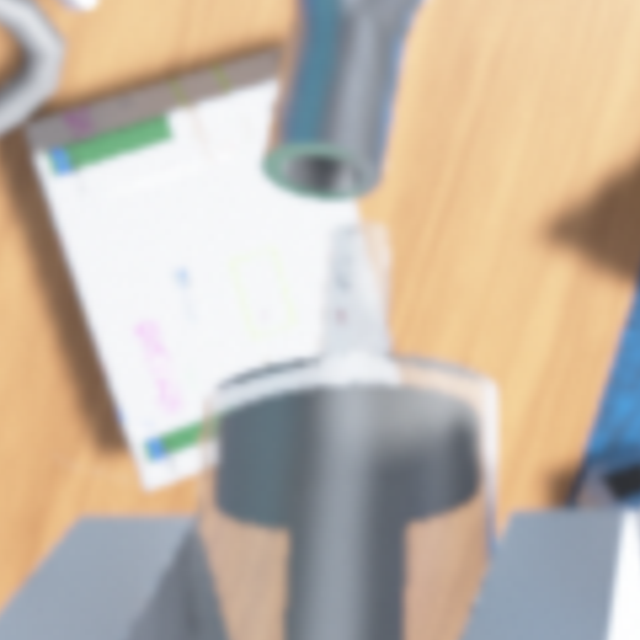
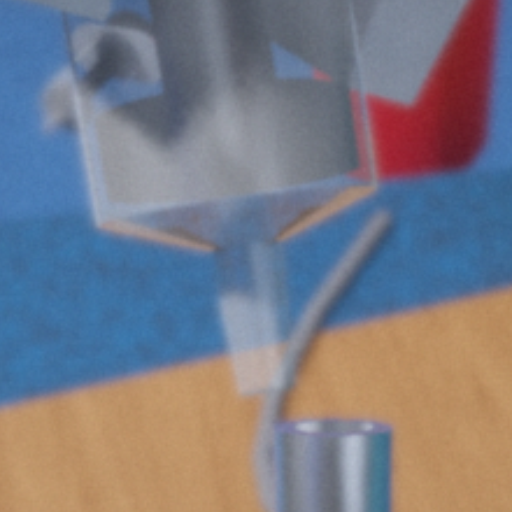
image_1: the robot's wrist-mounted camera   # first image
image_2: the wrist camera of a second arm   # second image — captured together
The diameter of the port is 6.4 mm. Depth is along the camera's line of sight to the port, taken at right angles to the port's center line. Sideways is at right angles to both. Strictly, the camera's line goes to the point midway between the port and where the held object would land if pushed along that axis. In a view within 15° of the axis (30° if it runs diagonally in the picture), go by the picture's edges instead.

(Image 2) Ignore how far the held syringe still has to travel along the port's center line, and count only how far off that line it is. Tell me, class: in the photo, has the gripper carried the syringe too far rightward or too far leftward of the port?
It has carried it too far leftward.

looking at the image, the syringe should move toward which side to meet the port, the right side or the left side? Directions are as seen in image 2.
the right side

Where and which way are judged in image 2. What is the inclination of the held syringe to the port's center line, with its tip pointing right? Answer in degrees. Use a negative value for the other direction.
+8.6

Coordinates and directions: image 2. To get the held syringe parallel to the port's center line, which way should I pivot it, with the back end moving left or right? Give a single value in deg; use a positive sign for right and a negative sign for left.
+8.6

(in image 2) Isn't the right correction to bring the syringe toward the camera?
Yes
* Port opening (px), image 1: (321, 173)
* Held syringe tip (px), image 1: (358, 232)
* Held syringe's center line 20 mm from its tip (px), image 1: (350, 462)
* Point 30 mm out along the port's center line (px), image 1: (253, 519)
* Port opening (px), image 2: (332, 426)
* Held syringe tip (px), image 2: (268, 390)
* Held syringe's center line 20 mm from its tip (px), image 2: (229, 143)
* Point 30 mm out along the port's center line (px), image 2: (333, 40)
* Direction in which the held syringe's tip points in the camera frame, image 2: [0.14, 0.98, 0.13]
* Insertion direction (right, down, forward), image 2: [-0.01, 0.99, 0.14]
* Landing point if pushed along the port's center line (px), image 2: (268, 422)
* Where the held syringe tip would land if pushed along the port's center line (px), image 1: (363, 204)

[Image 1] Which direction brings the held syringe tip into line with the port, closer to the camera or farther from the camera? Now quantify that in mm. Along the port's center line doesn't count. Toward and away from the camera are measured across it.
4.3 mm closer

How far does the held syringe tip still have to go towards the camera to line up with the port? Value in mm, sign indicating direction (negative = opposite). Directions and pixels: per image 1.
+4.3

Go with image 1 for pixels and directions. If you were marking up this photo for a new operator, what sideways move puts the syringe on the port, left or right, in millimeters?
Left, 3.8 mm

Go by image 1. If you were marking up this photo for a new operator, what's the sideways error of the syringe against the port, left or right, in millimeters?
Right, 3.8 mm
